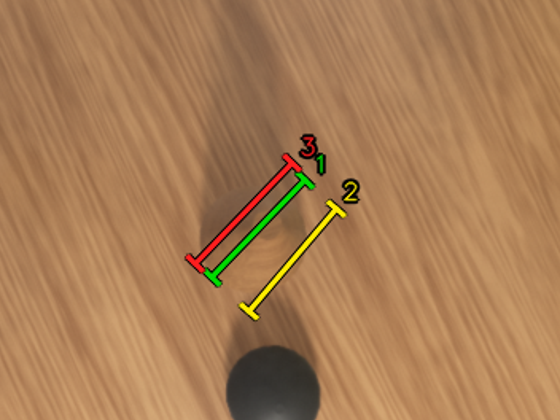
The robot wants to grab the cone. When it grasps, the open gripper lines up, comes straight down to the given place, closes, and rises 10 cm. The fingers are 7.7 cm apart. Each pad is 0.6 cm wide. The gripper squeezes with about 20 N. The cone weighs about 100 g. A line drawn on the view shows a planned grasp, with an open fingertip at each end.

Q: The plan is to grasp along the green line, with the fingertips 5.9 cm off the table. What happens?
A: It's held firmly, and lifts cleanly.
